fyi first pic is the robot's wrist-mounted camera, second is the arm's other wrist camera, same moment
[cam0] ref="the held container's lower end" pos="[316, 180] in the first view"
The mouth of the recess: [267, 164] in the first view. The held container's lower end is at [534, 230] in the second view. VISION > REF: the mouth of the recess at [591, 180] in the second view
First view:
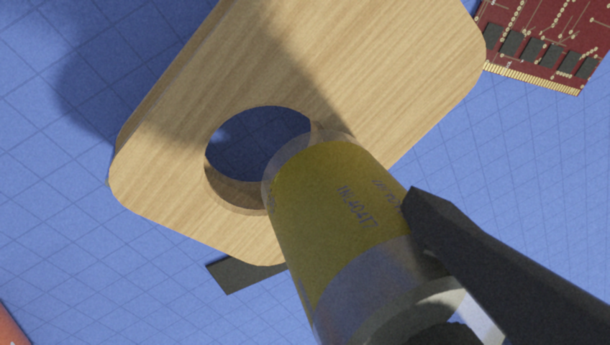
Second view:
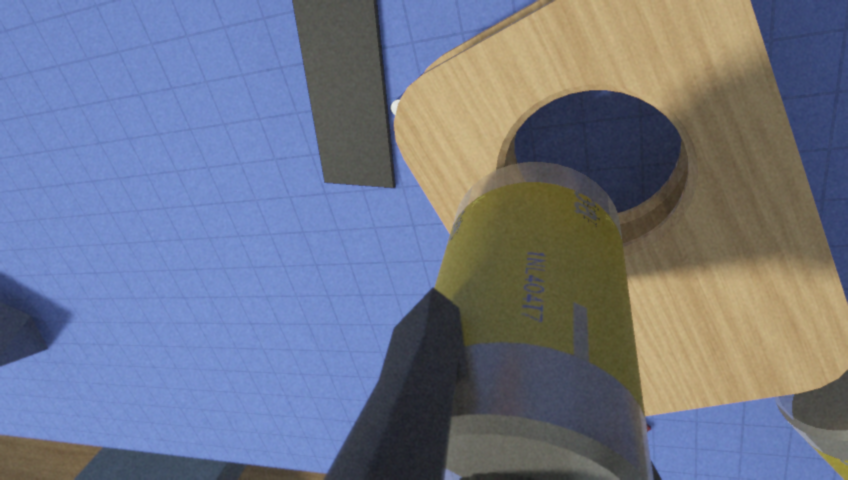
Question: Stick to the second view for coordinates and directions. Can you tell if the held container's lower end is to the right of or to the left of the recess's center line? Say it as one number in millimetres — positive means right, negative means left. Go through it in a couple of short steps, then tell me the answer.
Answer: Leading end at [534, 230], recess at [591, 180]
Gap along the axis ≈ 3.7 mm
Pushed straight in, it lands at [536, 224]
Its miss has a component of 46.7 px left
Scale that way ≈ 3.62 px/mm
Offset = 46.7 / 3.62 = 12.9 mm
=> -12.9
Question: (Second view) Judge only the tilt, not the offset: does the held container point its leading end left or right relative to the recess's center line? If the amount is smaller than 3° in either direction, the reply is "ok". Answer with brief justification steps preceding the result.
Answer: Leading end at [534, 230]
50 mm back along its center line: [523, 360]
If it were straight, that would be at [507, 348]
The difference has a component of 18.2 px right
At about 4.68 px/mm, that's 18.2 / 4.68 = 3.9 mm
Its rear end leans asin(3.9 / 50) = 4° that way, so its leading end points left
=> left
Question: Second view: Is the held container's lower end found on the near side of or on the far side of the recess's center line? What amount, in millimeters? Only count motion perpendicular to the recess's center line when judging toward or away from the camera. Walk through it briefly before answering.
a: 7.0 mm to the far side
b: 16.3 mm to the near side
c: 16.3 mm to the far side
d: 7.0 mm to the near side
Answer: The second view: leading end at [534, 230], recess at [591, 180]
The first view: leading end at [316, 180], recess at [267, 164]
Let g be the gap along the axis, d the offset away from the second view's camera, and s the offset to the right in the second view
s ≈ -12.9 mm
In the second view it looks 15.3 mm out along the axis: 0.44 g + 0.9 d + 0.08 s = 15.3
In the first view it looks 12.6 mm out along the axis: 0.57 g - 0.01 d - 0.82 s = 12.6
Solving: g = 3.8 mm, d = 16.3 mm
=> c
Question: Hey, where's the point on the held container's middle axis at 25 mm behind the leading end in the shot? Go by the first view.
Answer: [338, 214]
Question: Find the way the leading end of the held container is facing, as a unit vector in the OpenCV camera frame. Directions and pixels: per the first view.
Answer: [-0.29, -0.47, 0.83]
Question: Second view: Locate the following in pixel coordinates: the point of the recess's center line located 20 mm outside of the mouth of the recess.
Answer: [588, 215]
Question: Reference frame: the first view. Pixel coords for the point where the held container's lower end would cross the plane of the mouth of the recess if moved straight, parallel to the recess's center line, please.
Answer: [313, 175]
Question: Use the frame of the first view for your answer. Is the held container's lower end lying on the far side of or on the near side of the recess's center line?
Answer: far side
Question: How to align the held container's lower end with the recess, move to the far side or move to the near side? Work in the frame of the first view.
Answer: near side
